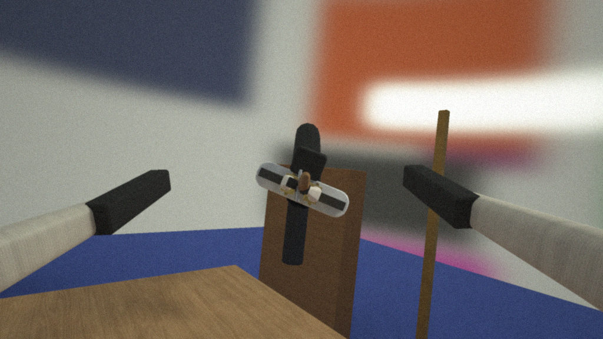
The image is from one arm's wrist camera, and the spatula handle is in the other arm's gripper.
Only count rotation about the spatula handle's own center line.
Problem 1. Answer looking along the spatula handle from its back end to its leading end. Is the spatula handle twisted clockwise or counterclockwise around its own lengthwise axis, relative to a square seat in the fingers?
clockwise

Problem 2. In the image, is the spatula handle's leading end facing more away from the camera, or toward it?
toward
